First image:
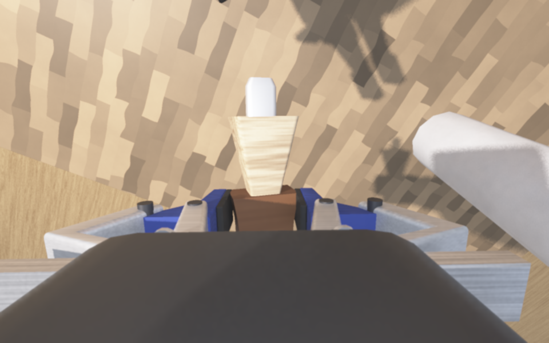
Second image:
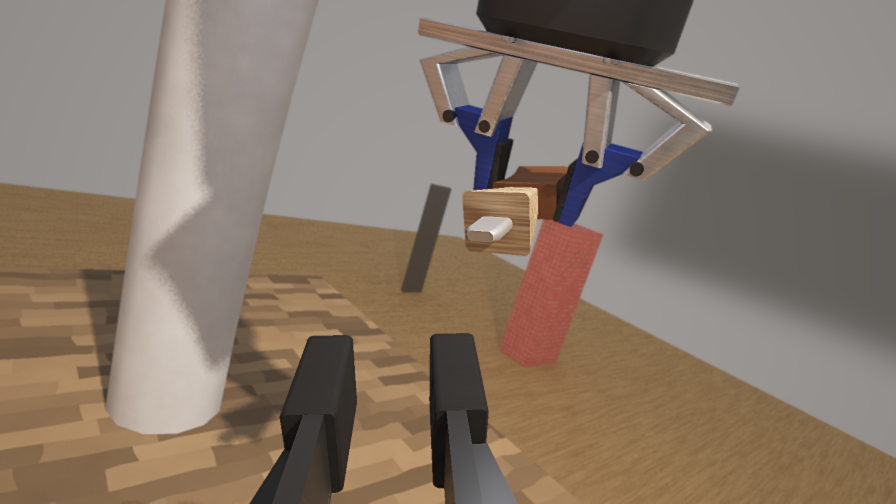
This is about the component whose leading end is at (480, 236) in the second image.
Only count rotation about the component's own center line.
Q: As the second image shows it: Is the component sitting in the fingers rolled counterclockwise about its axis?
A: yes
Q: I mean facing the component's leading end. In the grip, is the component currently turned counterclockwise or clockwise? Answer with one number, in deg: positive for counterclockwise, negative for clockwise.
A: 16
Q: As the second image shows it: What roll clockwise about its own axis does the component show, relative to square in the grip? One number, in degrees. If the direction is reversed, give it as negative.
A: -16
